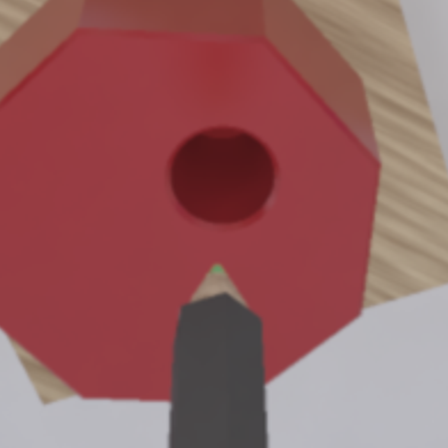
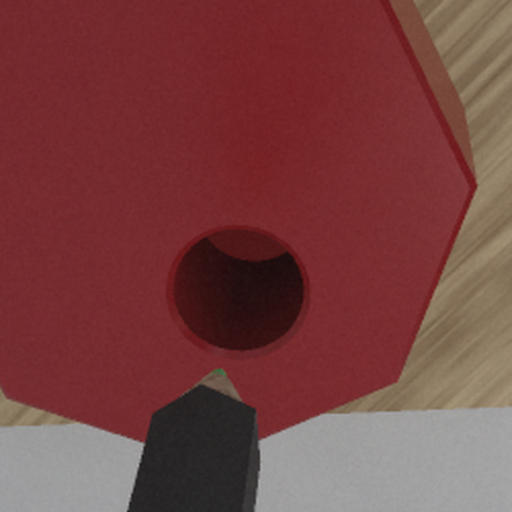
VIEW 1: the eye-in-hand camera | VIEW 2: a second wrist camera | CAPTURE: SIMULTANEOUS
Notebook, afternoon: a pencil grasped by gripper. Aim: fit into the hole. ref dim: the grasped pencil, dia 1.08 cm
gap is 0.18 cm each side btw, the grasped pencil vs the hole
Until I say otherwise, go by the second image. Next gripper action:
It's lined up and straight, so push it straight in.
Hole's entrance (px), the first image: [222, 179]
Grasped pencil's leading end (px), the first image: [217, 268]
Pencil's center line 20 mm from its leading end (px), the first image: [217, 359]
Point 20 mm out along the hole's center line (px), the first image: [223, 251]
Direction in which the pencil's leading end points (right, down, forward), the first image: [0.00, -0.58, 0.82]
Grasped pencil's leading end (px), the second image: [218, 373]
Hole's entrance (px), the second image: [237, 293]
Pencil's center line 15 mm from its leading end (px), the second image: [206, 441]
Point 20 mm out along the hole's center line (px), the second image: [224, 367]
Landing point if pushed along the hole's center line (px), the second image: [235, 286]
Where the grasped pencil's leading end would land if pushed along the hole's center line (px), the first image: [217, 182]
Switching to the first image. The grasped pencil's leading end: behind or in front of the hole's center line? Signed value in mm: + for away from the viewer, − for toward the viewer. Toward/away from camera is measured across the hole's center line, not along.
+0.5
